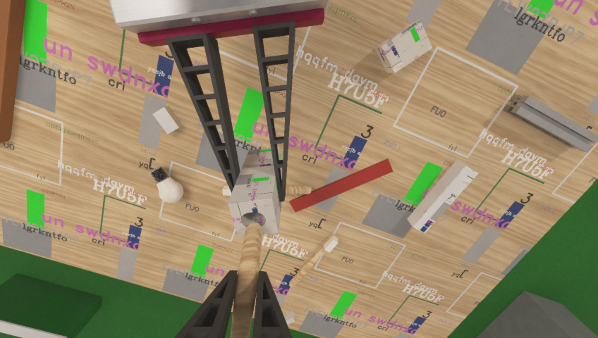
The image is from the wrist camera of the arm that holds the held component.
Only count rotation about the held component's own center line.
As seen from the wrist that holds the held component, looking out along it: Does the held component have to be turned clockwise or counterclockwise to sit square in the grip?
Clockwise
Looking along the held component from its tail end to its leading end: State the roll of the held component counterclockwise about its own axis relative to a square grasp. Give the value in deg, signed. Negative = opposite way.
14
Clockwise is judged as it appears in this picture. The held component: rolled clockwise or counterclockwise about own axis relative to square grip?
Counterclockwise
